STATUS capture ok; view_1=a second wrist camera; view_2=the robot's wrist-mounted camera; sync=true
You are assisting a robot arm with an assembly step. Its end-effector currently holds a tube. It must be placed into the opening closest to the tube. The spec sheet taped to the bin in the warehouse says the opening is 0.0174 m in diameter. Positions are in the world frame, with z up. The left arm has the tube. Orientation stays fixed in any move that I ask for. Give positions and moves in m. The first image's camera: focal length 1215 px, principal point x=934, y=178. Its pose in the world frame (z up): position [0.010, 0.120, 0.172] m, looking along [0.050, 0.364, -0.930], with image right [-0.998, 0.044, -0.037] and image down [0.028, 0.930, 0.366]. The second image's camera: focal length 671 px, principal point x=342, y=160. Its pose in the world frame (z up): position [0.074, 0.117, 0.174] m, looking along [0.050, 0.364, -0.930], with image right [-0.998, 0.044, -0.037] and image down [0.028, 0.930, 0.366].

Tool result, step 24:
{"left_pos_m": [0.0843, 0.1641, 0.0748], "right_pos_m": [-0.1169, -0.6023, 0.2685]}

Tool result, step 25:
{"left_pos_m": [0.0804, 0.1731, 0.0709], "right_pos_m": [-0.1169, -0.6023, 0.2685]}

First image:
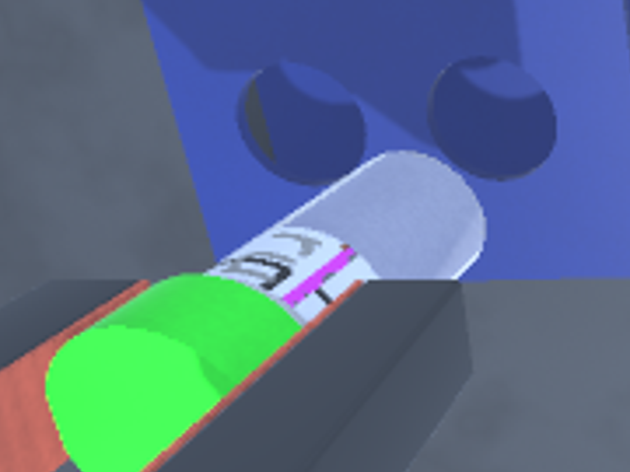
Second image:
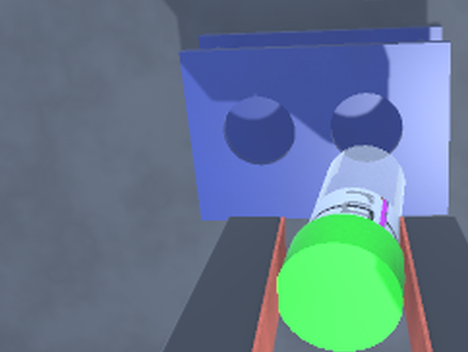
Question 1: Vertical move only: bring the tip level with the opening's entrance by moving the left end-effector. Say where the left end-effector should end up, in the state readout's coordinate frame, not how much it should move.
[0.0804, 0.1731, 0.0480]
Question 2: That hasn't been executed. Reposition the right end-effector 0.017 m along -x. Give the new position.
[-0.1339, -0.6023, 0.2685]
